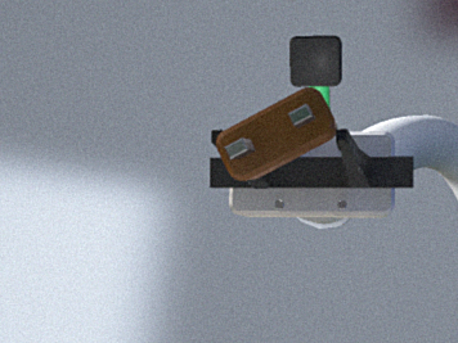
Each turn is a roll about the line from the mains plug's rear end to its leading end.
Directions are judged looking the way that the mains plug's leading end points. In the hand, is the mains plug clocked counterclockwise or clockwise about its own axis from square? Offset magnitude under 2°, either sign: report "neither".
clockwise
